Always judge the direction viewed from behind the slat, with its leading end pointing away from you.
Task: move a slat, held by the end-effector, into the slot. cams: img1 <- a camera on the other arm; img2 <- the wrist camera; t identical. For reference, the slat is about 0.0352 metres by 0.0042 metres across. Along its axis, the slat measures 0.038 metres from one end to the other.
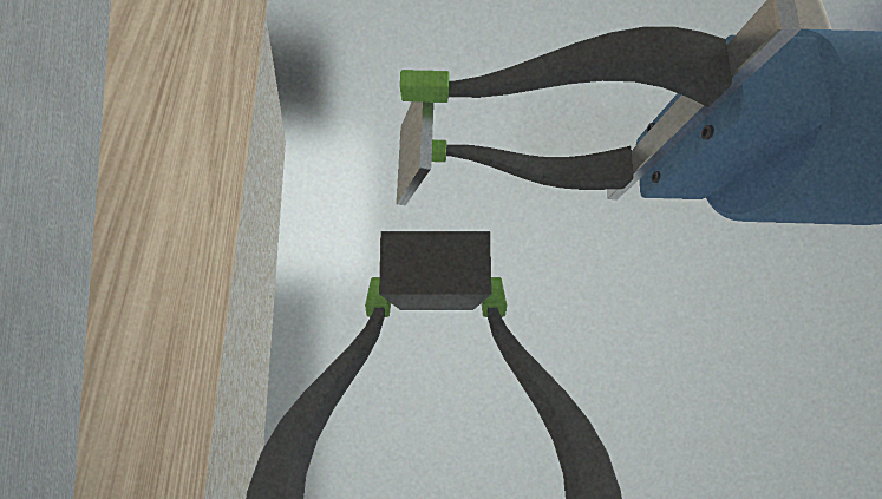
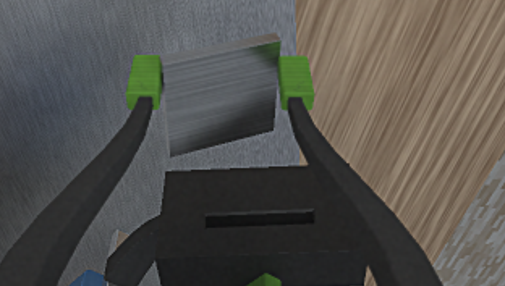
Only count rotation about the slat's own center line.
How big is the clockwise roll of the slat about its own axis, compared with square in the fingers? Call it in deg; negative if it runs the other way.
-19.3
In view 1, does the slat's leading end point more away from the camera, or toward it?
Toward
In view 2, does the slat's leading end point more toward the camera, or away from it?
Away
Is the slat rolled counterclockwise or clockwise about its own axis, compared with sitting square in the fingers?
Counterclockwise
